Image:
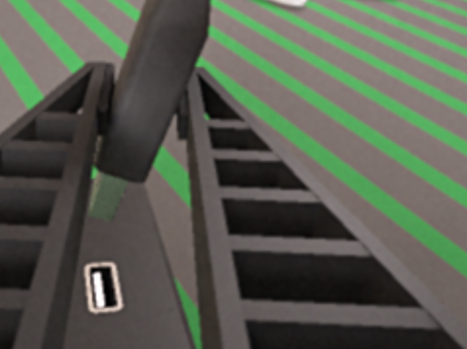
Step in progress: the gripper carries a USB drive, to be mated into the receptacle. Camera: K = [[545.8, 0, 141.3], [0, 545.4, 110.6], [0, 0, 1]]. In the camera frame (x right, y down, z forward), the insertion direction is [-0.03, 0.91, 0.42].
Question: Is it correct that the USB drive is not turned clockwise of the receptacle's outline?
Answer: No
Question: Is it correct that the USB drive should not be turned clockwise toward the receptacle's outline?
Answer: Yes
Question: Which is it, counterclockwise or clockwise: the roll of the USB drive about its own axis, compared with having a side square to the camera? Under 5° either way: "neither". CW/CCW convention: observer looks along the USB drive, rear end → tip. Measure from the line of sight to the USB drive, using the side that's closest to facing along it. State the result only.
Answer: counterclockwise
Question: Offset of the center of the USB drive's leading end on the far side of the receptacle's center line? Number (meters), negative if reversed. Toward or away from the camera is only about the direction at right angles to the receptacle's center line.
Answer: -0.001
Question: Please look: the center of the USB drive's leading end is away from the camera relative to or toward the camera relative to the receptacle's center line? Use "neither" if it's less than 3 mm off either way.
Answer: neither
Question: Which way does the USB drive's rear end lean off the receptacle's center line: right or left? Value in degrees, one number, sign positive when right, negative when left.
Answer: 16.9
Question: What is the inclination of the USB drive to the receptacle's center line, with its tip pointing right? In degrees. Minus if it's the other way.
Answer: -16.9
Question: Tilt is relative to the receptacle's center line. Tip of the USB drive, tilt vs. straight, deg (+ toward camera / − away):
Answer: -6.2°
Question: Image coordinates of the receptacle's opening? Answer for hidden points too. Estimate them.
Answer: (102, 286)
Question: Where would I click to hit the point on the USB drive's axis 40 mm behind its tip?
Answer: (177, 7)
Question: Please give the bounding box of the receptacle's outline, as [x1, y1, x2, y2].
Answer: [88, 265, 118, 309]
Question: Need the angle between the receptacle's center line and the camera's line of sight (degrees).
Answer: 47.2°
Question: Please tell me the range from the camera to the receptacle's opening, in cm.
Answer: 12.0 cm
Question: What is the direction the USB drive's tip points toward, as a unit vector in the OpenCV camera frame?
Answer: [-0.32, 0.82, 0.47]
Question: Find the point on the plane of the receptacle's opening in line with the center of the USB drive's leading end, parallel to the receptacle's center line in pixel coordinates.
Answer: (103, 291)
